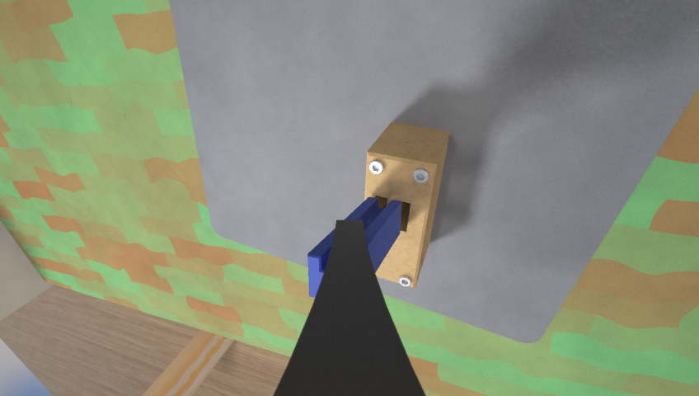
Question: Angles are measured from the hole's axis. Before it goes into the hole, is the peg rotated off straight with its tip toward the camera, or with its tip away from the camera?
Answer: It's rotated with its tip away from the camera.

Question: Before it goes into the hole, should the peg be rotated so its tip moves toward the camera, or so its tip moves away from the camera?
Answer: It should be rotated so its tip moves toward the camera.

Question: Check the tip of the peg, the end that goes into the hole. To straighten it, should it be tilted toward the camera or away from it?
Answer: Toward the camera

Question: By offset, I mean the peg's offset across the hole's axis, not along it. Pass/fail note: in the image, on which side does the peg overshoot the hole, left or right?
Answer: Left

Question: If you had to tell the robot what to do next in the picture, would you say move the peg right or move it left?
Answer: I'd say move it right.

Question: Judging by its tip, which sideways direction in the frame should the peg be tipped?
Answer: Left

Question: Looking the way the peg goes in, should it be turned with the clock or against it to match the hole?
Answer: With it
